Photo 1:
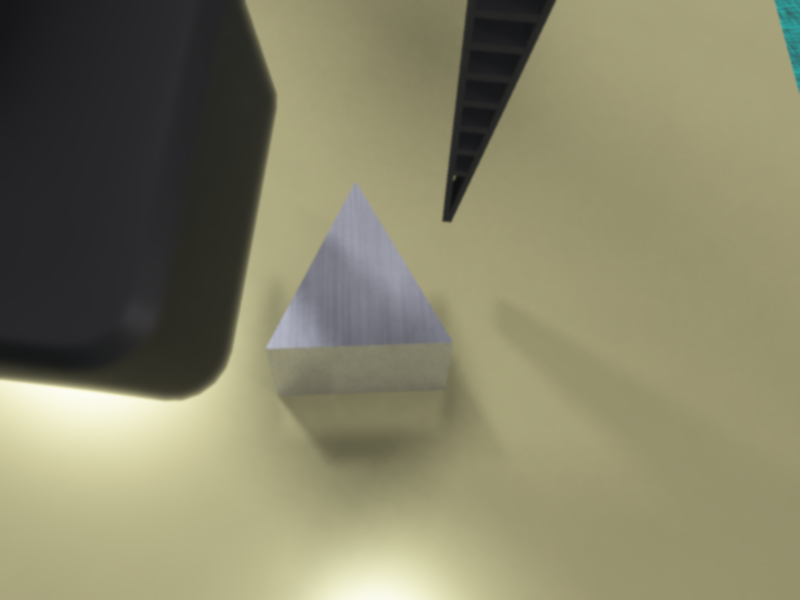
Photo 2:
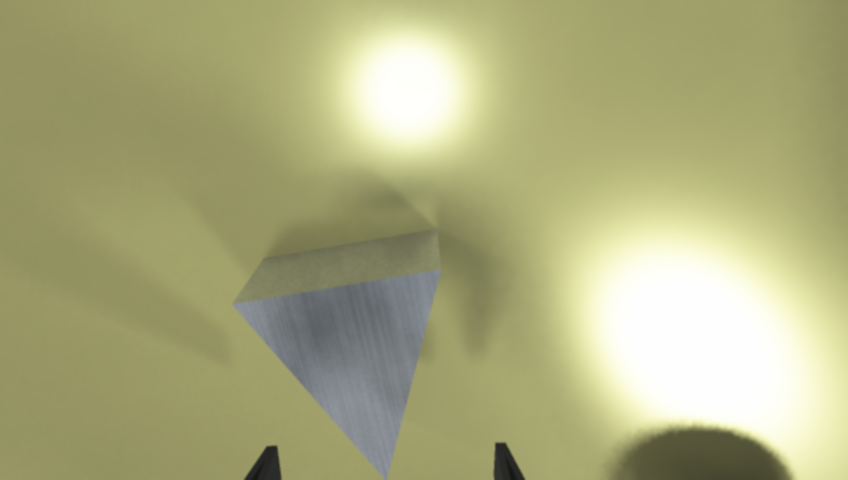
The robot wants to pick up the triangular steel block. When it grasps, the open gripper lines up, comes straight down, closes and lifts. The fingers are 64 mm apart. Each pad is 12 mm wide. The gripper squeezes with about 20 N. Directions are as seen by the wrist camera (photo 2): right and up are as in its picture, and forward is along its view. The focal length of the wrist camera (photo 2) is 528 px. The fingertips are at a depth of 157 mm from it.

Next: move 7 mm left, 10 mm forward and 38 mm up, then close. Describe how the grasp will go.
It's held firmly, and lifts cleanly.

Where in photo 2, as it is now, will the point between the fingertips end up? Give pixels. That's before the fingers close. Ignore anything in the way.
(366, 327)

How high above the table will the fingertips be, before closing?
9 mm

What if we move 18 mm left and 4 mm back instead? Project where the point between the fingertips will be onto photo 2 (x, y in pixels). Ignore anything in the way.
(324, 466)
